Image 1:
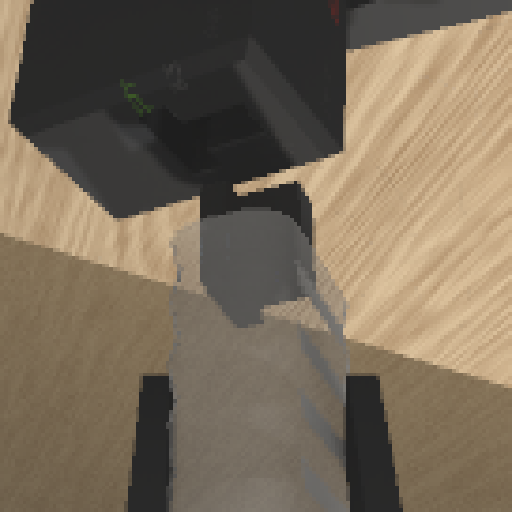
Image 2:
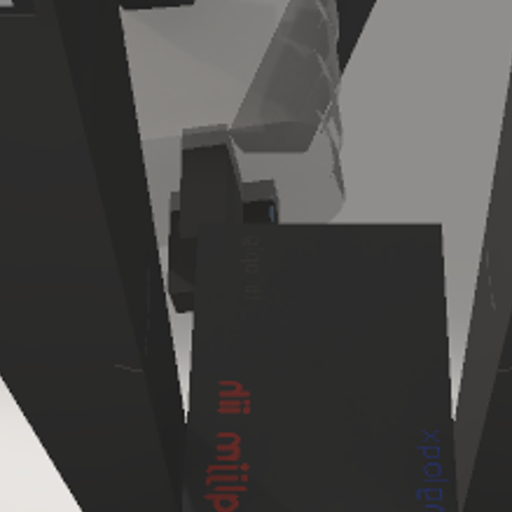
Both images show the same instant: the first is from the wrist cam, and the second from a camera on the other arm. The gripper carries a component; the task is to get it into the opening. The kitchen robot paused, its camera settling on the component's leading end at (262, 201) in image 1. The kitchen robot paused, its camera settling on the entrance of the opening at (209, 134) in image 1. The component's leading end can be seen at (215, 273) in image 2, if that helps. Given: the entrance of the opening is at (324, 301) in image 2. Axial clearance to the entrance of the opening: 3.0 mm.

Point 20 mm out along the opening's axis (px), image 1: (196, 261)
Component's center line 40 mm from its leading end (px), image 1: (265, 468)
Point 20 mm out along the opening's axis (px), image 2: (324, 173)
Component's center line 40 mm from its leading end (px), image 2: (219, 17)
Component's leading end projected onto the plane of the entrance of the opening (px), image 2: (214, 293)
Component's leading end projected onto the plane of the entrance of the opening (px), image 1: (263, 183)
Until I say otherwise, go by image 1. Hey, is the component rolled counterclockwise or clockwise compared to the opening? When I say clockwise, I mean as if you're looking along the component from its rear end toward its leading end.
Clockwise
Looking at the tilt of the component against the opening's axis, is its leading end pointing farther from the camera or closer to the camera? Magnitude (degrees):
Farther, 1°
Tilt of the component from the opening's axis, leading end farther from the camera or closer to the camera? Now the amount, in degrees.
Farther, 1°
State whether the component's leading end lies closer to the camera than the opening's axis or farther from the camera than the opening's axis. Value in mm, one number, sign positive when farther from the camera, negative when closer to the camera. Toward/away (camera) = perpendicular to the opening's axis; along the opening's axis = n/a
+10
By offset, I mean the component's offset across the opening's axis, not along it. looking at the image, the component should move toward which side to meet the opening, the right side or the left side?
the left side
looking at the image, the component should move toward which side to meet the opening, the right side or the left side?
the left side
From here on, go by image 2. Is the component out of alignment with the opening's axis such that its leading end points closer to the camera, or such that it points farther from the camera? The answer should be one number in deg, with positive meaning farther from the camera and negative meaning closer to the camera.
+4
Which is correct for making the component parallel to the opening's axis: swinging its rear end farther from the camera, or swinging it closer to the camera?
Farther
